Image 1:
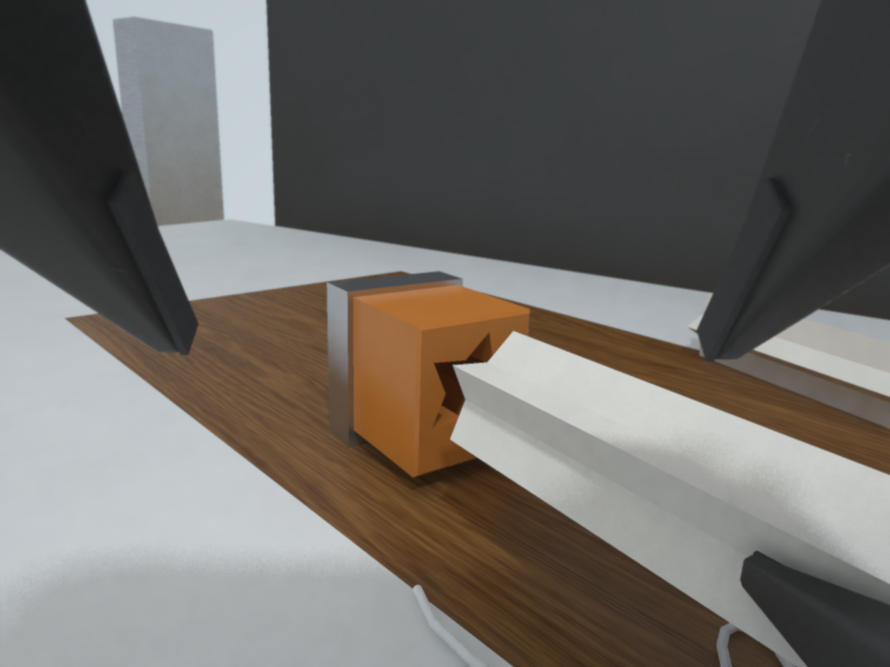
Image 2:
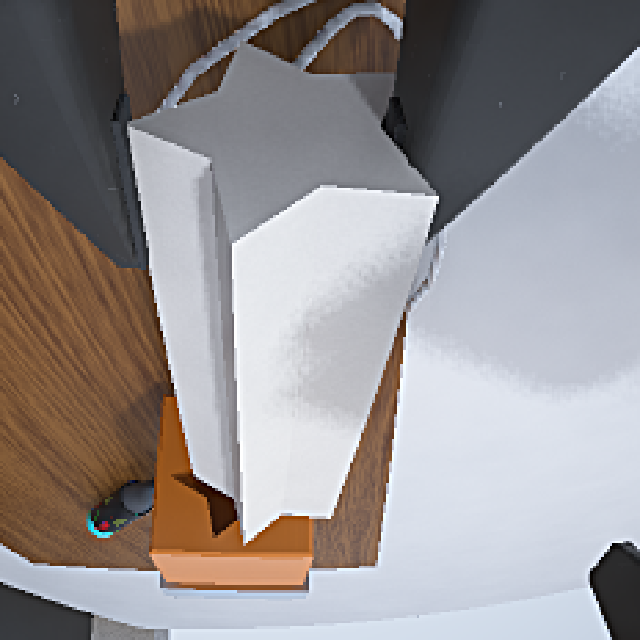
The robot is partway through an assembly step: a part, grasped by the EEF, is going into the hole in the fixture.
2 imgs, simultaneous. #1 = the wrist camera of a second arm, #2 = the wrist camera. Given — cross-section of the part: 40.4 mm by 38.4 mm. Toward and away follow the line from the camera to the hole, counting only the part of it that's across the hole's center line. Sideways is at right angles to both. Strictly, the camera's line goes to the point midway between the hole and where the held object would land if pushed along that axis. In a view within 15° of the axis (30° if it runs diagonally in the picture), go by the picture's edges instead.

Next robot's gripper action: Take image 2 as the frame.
Shift the part 0.0094 m to the left and 0.0084 m away from the viewer. Then push it straight in.
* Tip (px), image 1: (494, 392)
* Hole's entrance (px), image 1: (472, 387)
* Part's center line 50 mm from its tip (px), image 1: (611, 452)
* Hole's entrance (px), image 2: (237, 478)
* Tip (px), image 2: (268, 477)
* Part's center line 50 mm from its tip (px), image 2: (273, 399)
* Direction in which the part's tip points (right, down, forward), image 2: [0.00, 0.64, 0.76]
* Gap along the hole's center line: 0.0241 m
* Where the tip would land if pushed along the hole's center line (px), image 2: (266, 502)
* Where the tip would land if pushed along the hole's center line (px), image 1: (451, 370)
